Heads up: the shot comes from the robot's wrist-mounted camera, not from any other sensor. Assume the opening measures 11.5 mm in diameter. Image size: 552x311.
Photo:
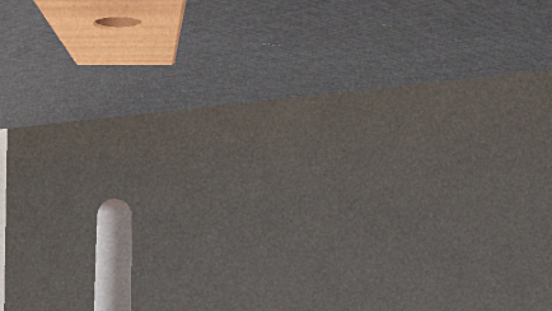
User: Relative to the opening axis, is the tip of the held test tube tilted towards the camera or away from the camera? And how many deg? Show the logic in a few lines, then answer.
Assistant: If it were straight, the held test tube would be seen about 92° from end-on
It's seen about 72° from end-on
Its tail end leans 92 - 72 = 20° towards the camera, so its tip points away from the camera
Answer: 20 deg away
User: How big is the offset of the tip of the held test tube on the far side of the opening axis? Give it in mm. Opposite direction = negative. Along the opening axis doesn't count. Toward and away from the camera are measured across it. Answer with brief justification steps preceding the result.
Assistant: Tip at (114, 200), opening at (118, 23)
Gap along the axis ≈ 43.6 mm
Pushed straight in, it lands at (117, 26)
Its miss has a component of 3.0 px away from the camera
Scale that way ≈ 1.02 px/mm
Offset = 3.0 / 1.02 = 2.9 mm
Answer: +2.9
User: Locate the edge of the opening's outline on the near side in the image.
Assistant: (118, 17)
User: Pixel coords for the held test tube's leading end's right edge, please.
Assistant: (122, 200)
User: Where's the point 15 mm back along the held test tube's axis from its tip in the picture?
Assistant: (113, 258)
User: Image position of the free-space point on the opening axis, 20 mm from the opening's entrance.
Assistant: (116, 104)
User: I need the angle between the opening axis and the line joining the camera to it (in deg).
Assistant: 76
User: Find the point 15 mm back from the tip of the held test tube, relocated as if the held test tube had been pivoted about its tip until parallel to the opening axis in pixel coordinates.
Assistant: (113, 259)
